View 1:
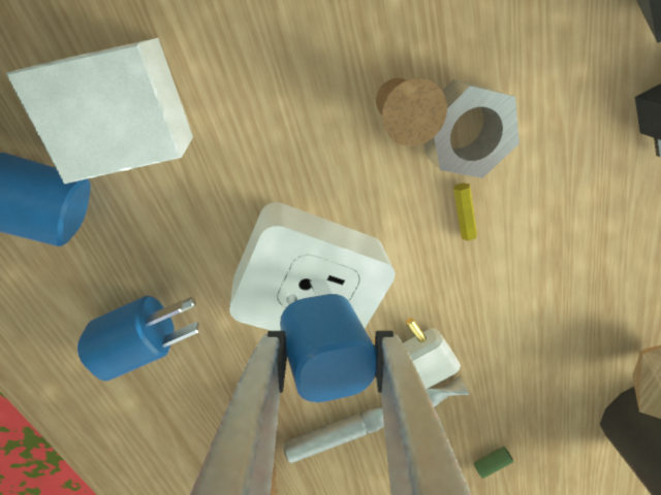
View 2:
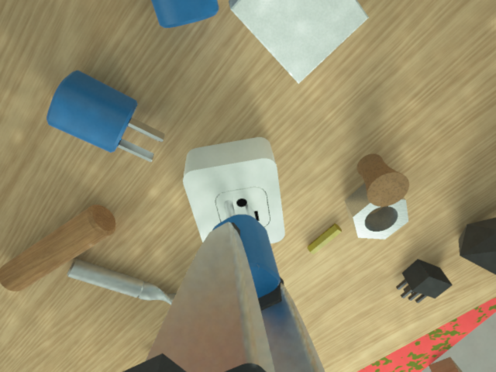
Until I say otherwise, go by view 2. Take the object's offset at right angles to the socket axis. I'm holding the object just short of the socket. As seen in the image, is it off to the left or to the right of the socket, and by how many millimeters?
To the left, 4.8 mm

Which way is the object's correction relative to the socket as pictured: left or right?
Right

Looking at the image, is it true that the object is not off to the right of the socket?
Yes

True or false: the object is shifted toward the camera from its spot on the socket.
True

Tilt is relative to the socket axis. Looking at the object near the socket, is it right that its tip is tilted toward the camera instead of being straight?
Yes

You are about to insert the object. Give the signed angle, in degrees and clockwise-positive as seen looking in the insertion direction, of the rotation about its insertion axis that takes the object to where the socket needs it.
+25°

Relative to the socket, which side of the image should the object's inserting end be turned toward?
Right

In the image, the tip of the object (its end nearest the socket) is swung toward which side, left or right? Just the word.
left

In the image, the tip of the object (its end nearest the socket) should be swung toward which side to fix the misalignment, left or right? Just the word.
right
